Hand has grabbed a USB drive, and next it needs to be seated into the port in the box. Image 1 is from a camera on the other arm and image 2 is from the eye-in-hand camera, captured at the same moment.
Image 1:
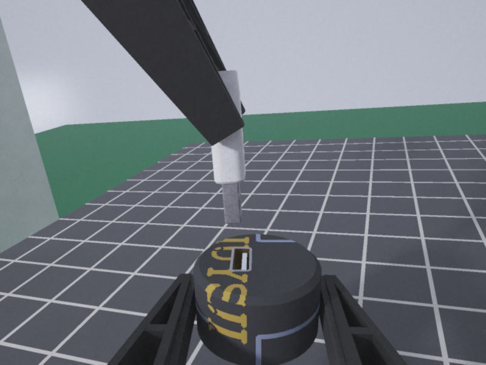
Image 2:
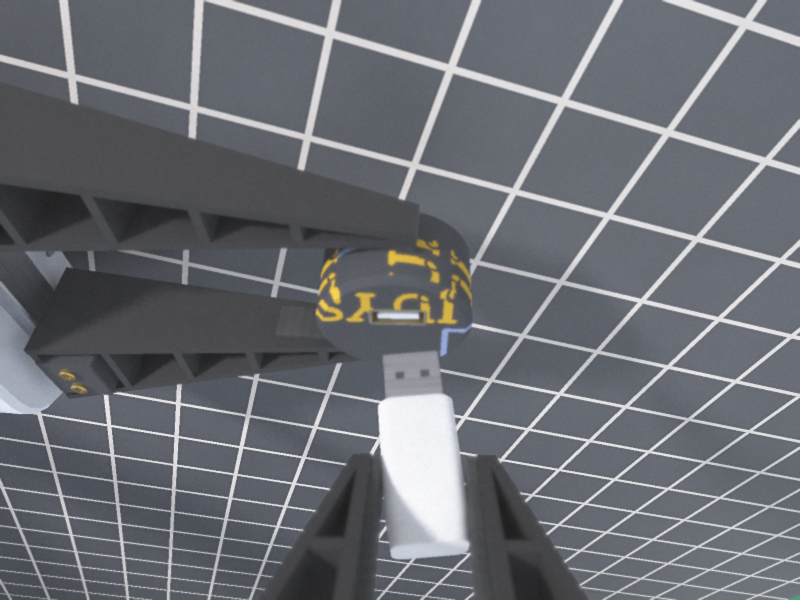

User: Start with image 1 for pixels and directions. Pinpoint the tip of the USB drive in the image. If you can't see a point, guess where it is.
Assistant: [233, 217]
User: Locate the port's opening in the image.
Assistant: [241, 258]
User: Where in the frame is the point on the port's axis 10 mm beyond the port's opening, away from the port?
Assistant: [240, 228]
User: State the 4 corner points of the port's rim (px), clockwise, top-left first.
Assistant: [234, 248], [249, 248], [248, 270], [232, 269]
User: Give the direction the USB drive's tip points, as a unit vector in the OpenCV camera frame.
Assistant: [0.07, 0.97, 0.23]
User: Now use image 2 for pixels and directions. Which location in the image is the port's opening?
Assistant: [397, 317]
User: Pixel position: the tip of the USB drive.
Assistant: [410, 357]
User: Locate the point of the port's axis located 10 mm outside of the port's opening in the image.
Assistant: [396, 354]
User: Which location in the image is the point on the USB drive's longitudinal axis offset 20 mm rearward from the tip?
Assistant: [418, 440]
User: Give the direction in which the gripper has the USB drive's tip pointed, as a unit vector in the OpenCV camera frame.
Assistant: [-0.07, -0.77, 0.64]
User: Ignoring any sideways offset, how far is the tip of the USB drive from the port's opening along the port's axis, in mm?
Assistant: 12.2 mm
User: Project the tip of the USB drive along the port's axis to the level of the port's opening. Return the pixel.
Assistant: [411, 312]
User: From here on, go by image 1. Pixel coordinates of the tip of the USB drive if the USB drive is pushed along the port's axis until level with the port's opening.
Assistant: [234, 253]
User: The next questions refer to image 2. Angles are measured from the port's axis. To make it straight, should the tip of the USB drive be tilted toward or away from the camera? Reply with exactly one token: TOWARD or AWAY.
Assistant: TOWARD
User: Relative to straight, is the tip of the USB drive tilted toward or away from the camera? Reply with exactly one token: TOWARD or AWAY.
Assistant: AWAY
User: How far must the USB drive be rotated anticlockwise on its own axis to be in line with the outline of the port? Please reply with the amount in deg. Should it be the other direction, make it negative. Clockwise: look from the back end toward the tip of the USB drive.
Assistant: -1
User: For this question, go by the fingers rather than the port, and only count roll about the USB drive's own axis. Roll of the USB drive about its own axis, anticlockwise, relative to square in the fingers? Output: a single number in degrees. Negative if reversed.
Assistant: 0
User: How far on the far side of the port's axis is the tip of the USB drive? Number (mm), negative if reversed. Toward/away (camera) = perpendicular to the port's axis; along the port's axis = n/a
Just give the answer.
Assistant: -2.2
